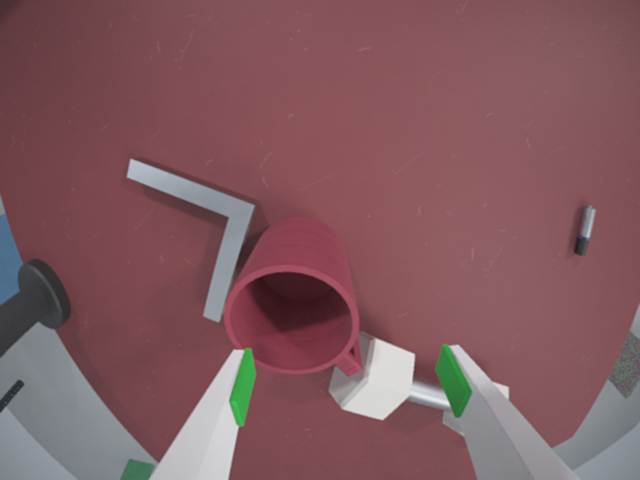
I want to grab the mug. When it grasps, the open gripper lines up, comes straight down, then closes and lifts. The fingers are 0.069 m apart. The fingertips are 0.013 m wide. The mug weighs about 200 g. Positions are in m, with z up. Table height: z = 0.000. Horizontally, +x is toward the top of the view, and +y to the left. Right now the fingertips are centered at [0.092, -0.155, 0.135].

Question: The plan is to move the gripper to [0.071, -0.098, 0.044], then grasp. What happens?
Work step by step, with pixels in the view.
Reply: Open fingertips: [203, 287] and [301, 289]
Their height above the table: 0.044 m
Way in: clear.
The fingers overlap it by 0.042 m from their tips.
Width at the pads: 0.003 m
Once gripped, the pads press on it head-on.
Weight: about 200 g
Center of mass: [302, 289], 0.039 m horizontally from the middle of where it's gripped
The pads can hold that.
Answer: It's held firmly, and lifts cleanly.
